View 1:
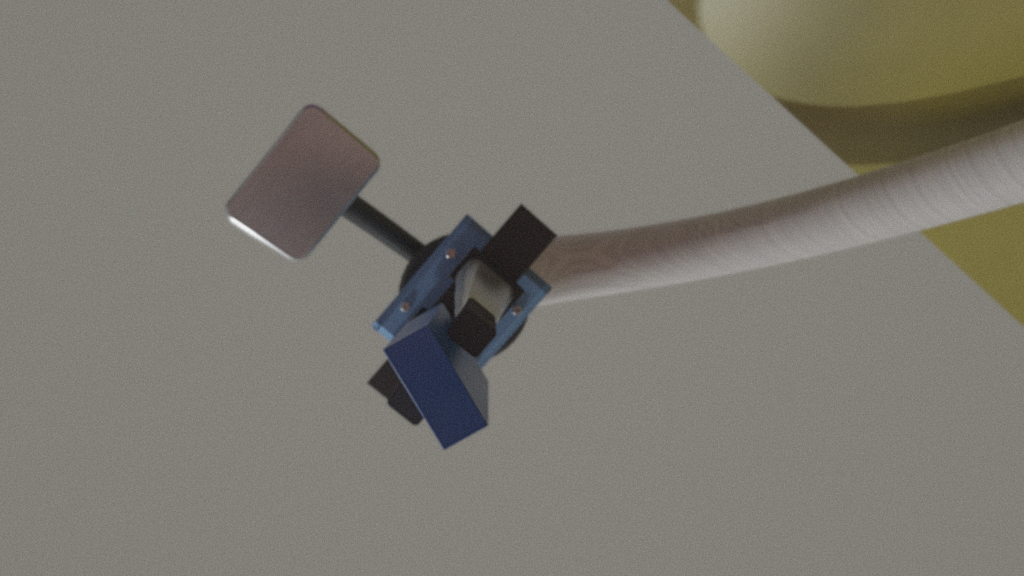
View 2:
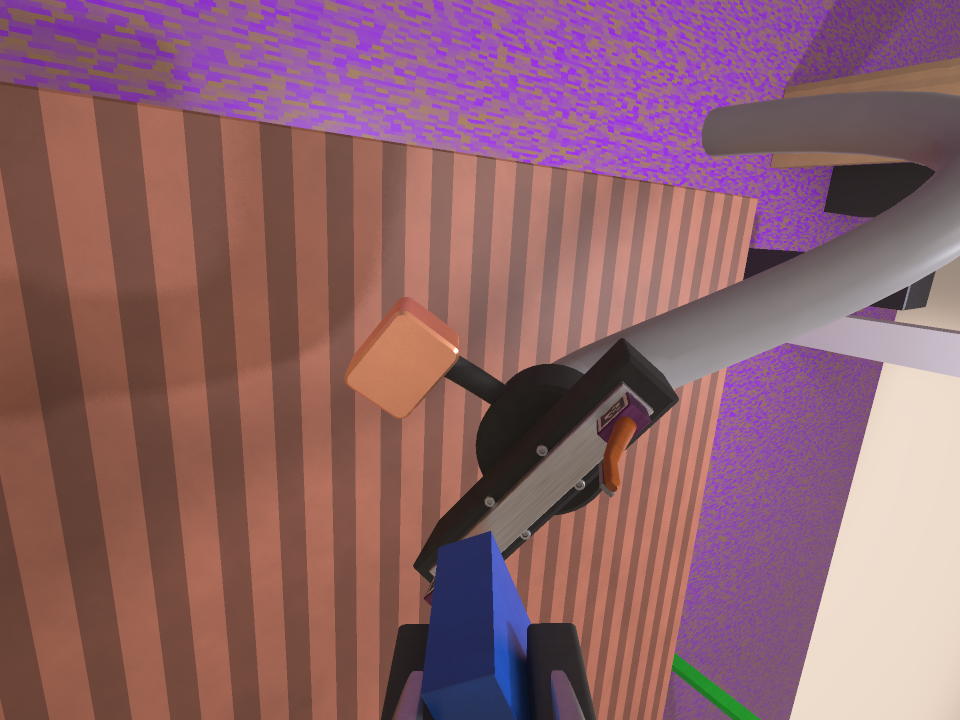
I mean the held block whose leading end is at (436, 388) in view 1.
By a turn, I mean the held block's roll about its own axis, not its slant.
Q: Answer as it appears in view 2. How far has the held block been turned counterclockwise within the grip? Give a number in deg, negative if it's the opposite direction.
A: 20
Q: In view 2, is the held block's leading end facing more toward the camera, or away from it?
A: Away
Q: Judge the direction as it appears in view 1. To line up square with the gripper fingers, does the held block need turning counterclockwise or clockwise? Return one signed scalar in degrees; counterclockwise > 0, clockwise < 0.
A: 20
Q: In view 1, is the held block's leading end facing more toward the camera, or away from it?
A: Toward
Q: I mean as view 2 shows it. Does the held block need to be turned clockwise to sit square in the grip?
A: Yes
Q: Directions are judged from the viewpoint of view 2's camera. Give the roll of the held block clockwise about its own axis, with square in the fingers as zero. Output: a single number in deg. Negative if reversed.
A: -20
